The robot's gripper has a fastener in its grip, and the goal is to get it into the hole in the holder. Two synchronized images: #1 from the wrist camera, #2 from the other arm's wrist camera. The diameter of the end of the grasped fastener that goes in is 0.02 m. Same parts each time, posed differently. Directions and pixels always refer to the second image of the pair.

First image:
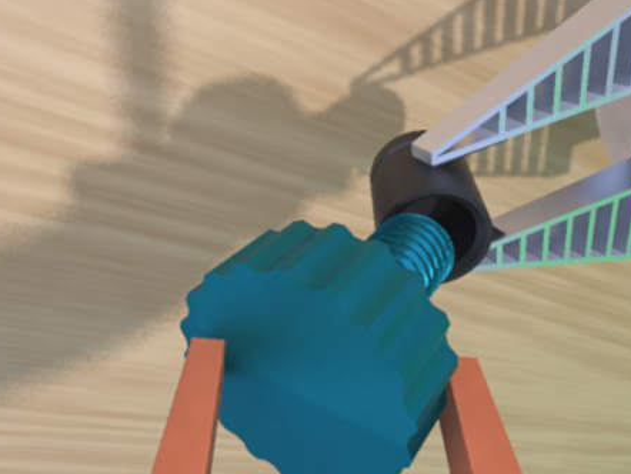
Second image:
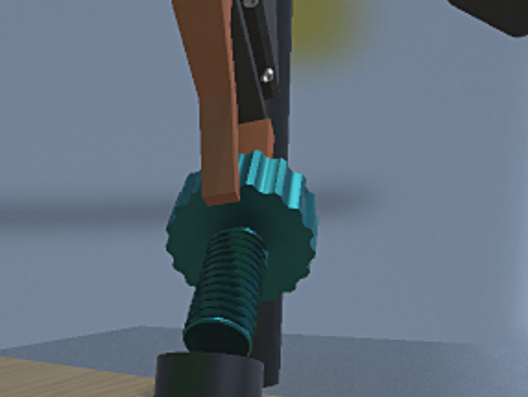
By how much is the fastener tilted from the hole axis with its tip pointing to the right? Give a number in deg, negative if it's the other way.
-7

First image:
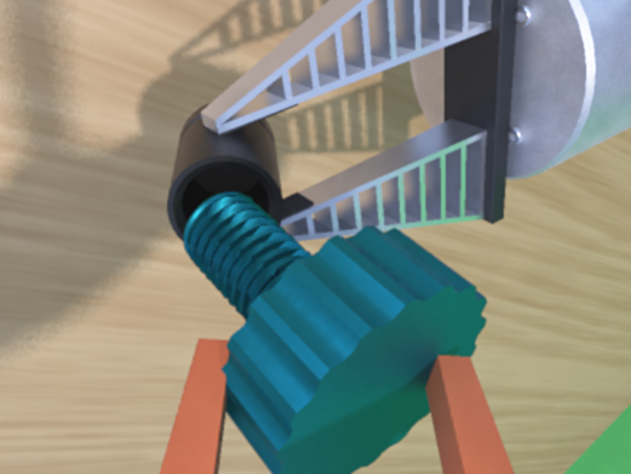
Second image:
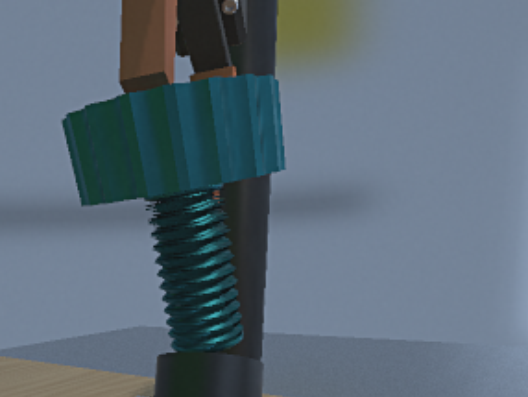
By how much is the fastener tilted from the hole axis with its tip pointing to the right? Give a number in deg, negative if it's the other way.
12

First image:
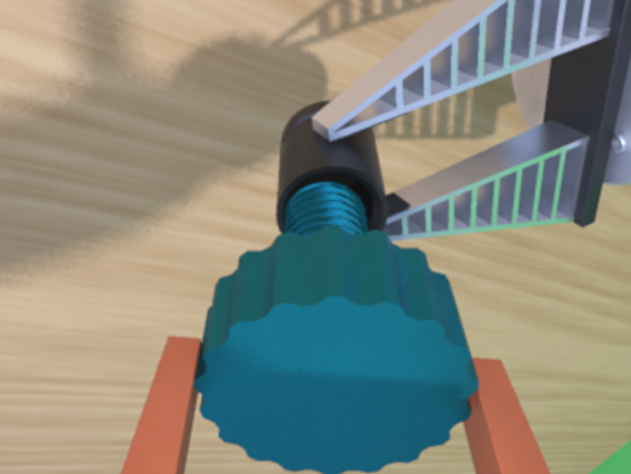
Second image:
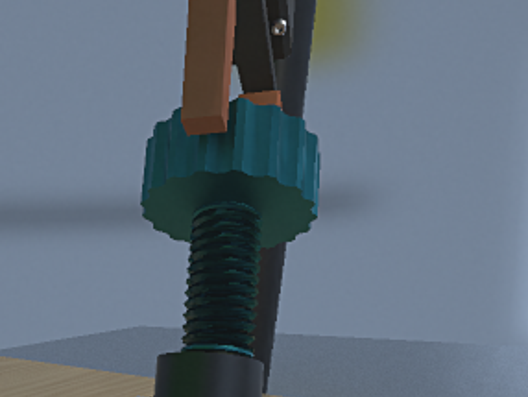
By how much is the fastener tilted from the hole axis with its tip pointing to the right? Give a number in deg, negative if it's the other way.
0

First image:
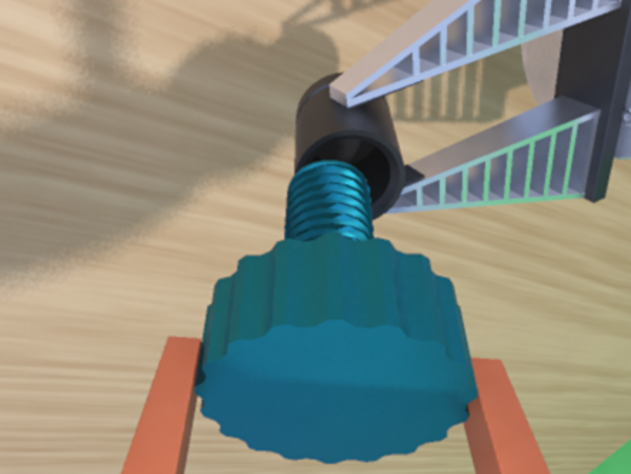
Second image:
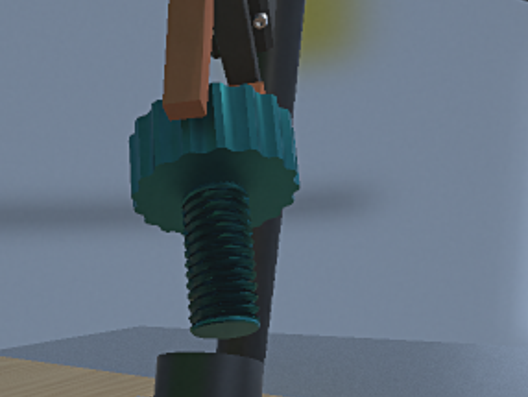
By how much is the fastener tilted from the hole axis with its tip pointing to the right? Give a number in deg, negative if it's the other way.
8
